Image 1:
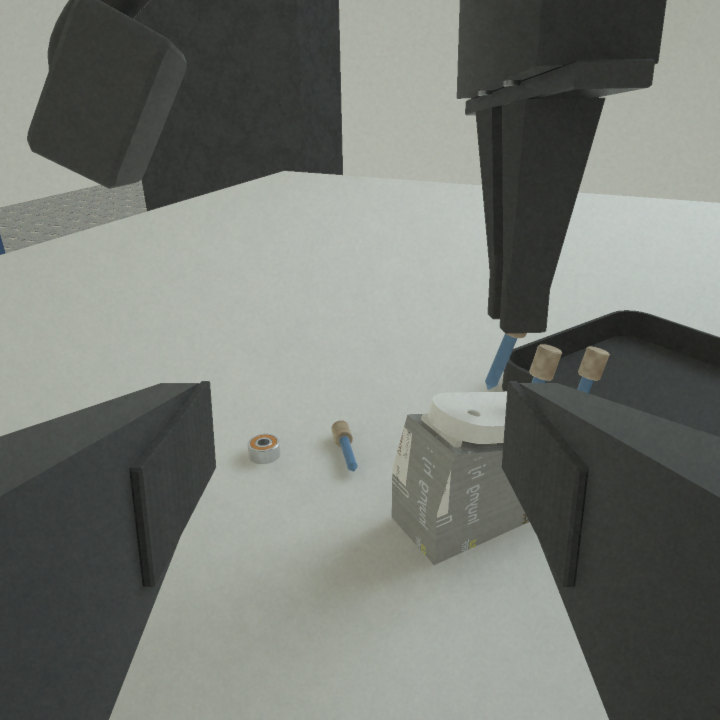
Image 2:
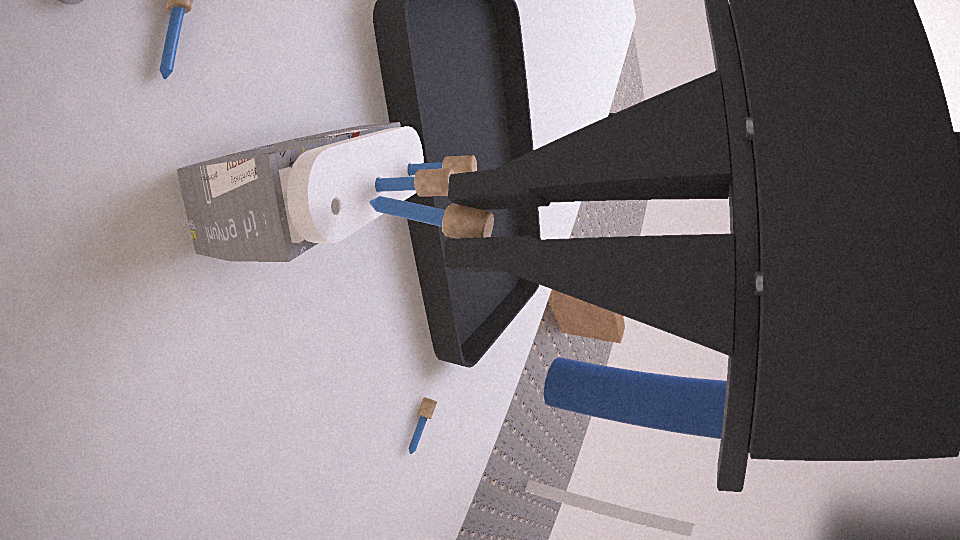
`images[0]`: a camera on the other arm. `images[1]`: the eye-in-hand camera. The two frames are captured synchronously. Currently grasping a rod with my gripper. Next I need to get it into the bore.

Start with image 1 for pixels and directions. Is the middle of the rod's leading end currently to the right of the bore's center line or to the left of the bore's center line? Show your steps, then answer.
Tip at (488, 389), bore at (474, 412)
Gap along the axis ≈ 10.4 mm
Pushed straight in, it lands at (480, 412)
Its miss has a component of 6.4 px right
Scale that way ≈ 2.57 px/mm
Offset = 6.4 / 2.57 = 2.5 mm
=> Right
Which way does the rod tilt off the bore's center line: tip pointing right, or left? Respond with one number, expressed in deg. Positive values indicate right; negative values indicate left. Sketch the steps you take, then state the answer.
Tip at (488, 389)
20 mm back along its center line: (506, 346)
If it were straight, that would be at (503, 341)
The difference has a component of 4.2 px right
At about 2.69 px/mm, that's 4.2 / 2.69 = 1.6 mm
Its back end leans asin(1.6 / 20) = 5° that way, so its tip points left
=> -5
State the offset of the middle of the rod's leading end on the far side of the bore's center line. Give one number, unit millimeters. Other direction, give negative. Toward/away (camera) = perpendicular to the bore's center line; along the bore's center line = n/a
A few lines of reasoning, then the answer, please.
Image 1: tip at (488, 389), bore at (474, 412)
Image 2: tip at (370, 202), bore at (336, 206)
Let g be the gap along the axis, d the offset away from image 1's camera, and s the offset to the right in image 1
s ≈ 2.5 mm
In image 1 it looks 10.7 mm out along the axis: 0.94 g + 0.35 d = 10.7
In image 2 it looks -1.0 mm across the axis (down is positive): -0.84 d + 0.55 s = -1.0
Solving: g = 10.3 mm, d = 2.8 mm
=> 2.8
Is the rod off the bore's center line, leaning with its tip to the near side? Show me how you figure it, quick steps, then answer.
Tip at (488, 389)
20 mm back along its center line: (506, 346)
If it were straight, that would be at (503, 341)
The difference has a component of 2.6 px to the near side
At about 0.62 px/mm, that's 2.6 / 0.62 = 4.2 mm
Its back end leans asin(4.2 / 20) = 12° that way, so its tip points to the far side
=> No
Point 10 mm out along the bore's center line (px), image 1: (481, 390)
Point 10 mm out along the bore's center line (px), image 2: (364, 205)
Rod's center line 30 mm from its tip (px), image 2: (459, 221)
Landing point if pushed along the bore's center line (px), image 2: (342, 203)
